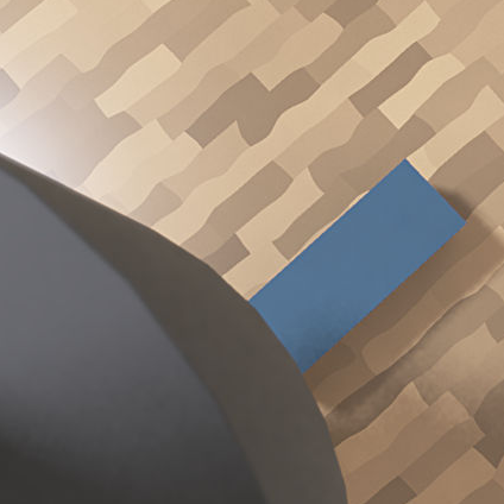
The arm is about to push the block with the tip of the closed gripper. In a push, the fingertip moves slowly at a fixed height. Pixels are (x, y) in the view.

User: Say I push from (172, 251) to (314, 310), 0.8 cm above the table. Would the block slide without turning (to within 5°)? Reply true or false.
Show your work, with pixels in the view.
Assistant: In the view, it goes mostly right.
The center of mass is at (341, 280).
The push's line passes below the center of mass.
Pushing right, below the center of mass, turns it counterclockwise.
Answer: false
